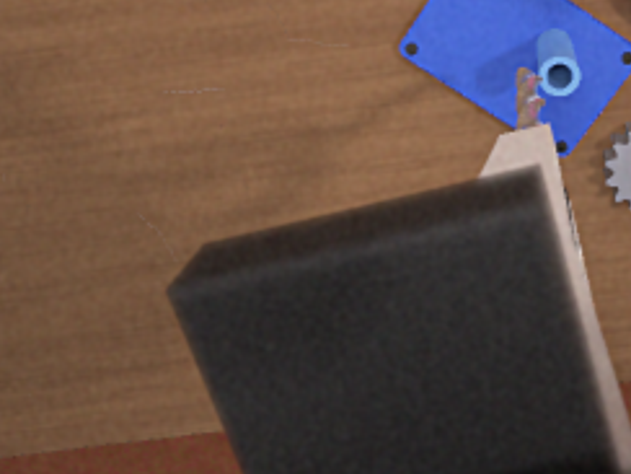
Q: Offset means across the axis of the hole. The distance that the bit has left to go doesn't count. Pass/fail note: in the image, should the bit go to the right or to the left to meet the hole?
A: To the right

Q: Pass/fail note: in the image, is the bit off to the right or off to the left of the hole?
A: Off to the left

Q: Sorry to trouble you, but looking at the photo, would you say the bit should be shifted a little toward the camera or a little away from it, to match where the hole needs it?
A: away

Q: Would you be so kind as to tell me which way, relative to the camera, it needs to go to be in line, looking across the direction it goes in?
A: Away from the camera
